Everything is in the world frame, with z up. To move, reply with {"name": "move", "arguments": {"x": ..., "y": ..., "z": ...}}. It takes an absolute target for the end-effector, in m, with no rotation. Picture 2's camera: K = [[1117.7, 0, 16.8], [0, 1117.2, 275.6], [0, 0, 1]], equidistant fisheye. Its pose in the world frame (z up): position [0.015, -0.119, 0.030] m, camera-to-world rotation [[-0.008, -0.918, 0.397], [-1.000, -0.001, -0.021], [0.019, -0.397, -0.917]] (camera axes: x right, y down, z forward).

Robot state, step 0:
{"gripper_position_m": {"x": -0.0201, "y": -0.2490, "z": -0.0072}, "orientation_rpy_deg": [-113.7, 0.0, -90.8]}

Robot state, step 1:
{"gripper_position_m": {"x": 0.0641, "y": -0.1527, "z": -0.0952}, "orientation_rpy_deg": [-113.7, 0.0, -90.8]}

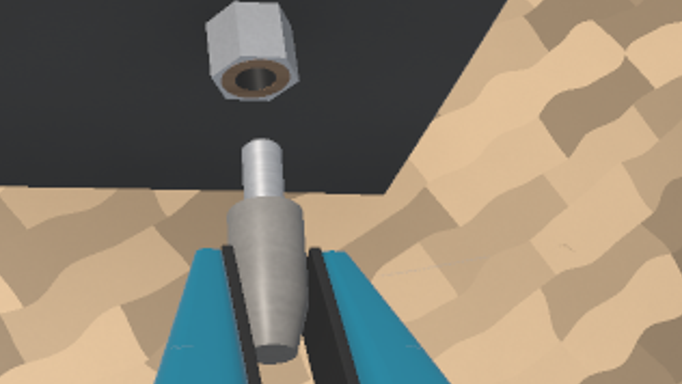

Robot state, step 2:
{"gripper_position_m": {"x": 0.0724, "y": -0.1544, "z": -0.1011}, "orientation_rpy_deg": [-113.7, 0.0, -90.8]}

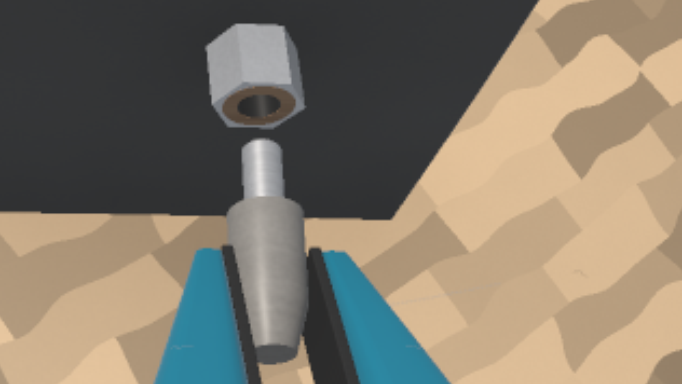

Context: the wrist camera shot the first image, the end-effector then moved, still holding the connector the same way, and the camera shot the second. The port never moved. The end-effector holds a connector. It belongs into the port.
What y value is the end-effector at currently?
-0.1544
